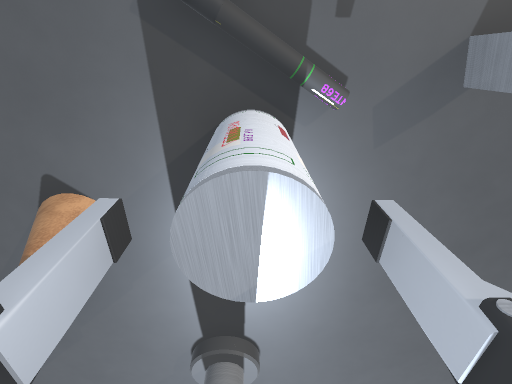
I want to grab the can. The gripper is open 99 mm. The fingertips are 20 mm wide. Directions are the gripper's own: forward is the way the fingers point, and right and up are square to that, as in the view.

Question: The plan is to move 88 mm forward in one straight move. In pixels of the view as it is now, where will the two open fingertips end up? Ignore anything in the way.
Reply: (179, 151) and (317, 152)

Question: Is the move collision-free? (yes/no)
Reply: yes

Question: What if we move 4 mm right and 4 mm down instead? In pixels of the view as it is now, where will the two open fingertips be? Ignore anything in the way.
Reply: (138, 228) and (372, 229)

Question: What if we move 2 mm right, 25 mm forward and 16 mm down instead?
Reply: (158, 219) and (344, 219)
